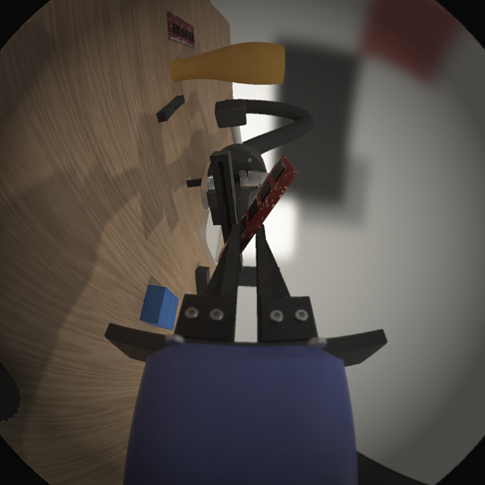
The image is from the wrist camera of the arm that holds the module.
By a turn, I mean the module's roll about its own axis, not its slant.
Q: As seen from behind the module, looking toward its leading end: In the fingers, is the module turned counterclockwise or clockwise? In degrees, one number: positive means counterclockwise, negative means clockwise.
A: -28

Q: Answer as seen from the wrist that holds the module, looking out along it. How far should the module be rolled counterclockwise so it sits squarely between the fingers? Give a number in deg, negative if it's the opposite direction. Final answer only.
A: 28

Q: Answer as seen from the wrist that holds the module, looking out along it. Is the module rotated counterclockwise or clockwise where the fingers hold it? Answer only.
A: Clockwise

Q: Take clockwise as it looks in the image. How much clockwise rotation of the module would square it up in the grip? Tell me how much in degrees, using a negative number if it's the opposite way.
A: -28
